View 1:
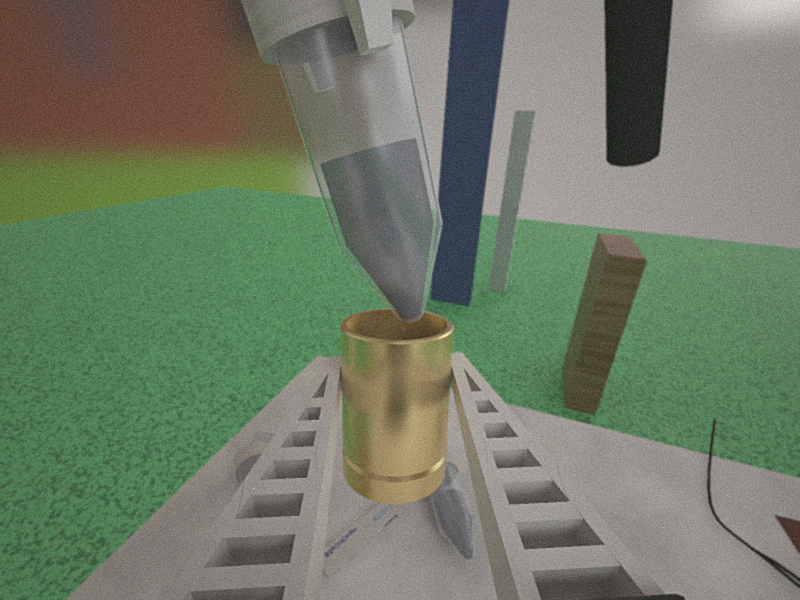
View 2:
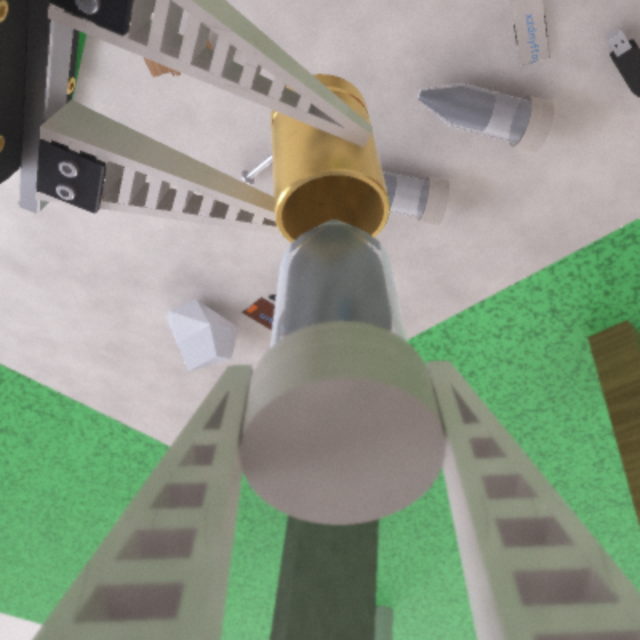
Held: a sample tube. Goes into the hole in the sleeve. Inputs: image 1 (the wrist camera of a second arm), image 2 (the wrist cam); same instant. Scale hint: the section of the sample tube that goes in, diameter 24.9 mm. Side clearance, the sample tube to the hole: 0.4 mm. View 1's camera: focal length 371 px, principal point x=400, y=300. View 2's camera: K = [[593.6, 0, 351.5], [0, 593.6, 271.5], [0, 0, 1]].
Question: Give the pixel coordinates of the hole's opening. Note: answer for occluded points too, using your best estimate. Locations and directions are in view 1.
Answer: x=397, y=322

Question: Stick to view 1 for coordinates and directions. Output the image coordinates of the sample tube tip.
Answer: x=411, y=316

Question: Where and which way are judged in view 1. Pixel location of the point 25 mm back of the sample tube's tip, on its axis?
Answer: x=387, y=224

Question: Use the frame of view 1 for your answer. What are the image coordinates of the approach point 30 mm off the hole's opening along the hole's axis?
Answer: x=399, y=201

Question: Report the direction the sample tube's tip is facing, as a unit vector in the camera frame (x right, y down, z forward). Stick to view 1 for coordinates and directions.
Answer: [0.24, 0.87, 0.42]

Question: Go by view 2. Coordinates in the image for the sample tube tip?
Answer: x=334, y=230

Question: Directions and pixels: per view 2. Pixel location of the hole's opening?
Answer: x=333, y=215

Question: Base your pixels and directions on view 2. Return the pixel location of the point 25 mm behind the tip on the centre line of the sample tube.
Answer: x=336, y=281

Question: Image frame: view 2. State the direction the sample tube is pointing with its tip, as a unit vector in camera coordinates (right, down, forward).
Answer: [-0.04, -0.50, 0.86]

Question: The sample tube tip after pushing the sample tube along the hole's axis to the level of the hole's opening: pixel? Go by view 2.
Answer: x=333, y=227

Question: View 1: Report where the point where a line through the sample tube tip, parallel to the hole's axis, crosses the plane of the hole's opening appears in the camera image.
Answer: x=411, y=320

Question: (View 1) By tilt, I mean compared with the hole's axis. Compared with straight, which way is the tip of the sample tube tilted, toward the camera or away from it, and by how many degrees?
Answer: Away from the camera, 12.2°

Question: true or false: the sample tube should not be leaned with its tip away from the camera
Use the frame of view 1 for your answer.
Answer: true

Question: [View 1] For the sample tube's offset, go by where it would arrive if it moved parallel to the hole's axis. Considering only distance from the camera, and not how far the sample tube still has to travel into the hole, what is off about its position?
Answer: It is too far from the camera

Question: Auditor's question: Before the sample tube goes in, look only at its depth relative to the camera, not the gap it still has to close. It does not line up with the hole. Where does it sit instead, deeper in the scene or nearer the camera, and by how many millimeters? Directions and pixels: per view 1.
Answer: Deeper in the scene, 1.9 mm

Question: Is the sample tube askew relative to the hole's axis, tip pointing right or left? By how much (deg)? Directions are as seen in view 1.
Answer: 14.7° right

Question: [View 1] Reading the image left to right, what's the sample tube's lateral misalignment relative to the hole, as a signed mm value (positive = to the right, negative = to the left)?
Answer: +3.7 mm

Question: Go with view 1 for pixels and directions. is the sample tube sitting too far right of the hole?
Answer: yes

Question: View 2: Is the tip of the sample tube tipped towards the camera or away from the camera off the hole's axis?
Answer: away

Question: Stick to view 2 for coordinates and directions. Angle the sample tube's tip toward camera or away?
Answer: toward

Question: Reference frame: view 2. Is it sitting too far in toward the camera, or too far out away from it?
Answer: Too far out away from it

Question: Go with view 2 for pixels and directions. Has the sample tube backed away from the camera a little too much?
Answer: Yes
